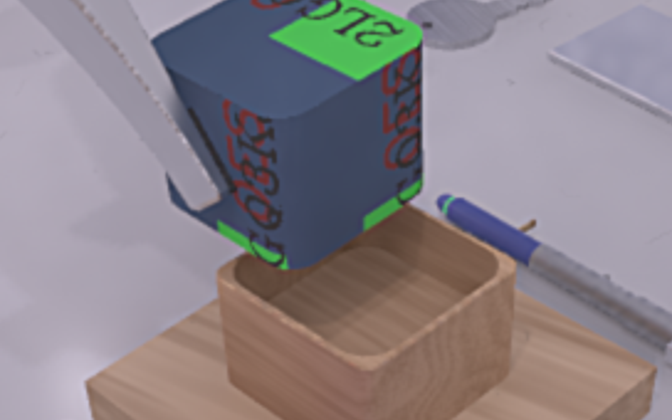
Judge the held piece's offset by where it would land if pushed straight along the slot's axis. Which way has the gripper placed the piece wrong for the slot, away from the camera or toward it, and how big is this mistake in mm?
Away from the camera, 17.2 mm.
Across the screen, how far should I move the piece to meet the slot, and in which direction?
13.3 mm to the right
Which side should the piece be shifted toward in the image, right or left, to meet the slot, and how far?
Right, 13.3 mm
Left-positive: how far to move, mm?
-13.3 mm
